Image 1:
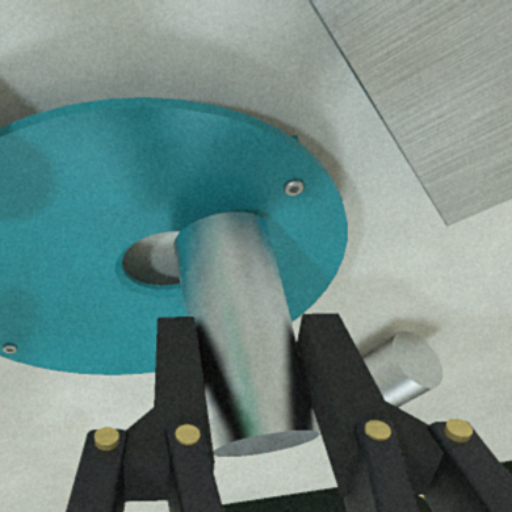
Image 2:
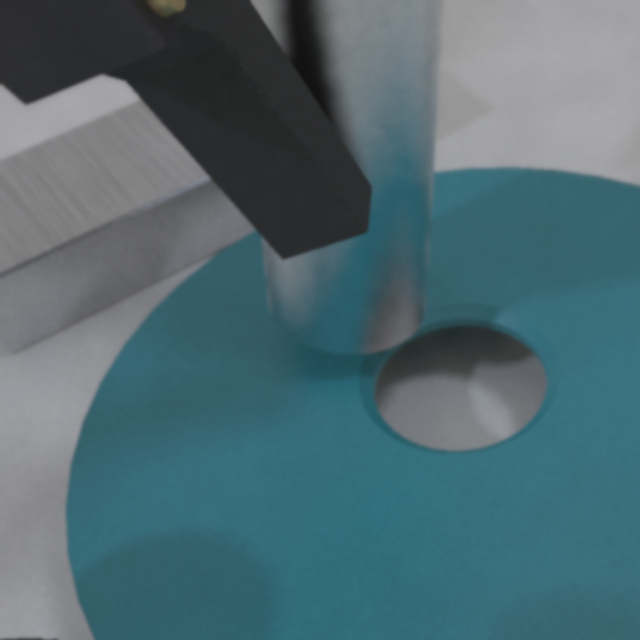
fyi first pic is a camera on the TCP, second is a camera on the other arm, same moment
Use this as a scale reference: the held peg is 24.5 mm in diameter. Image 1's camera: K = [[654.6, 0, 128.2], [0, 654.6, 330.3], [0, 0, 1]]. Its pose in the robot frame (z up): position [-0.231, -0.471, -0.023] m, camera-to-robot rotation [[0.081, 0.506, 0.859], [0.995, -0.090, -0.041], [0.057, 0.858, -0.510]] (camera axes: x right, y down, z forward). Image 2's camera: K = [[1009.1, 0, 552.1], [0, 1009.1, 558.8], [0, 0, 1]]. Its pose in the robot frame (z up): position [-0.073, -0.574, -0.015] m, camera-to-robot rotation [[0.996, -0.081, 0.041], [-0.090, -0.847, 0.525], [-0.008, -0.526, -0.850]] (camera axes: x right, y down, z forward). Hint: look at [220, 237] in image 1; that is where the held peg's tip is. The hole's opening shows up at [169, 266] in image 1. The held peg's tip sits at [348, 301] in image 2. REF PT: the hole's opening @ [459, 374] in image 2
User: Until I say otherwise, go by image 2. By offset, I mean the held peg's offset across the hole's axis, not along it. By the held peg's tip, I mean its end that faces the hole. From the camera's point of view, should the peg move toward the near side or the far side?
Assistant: Toward the near side.
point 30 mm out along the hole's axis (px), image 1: [180, 359]
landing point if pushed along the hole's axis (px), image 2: [353, 321]
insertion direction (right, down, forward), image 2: [0.01, 0.53, 0.85]
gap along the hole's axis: 4.5 mm
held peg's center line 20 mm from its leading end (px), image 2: [346, 189]

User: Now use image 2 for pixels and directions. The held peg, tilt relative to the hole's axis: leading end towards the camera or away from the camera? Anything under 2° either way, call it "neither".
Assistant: towards

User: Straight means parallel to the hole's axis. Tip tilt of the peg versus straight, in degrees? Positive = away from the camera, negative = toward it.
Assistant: -3°
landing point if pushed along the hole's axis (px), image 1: [217, 224]
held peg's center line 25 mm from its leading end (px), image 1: [239, 326]
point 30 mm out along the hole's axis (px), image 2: [439, 218]
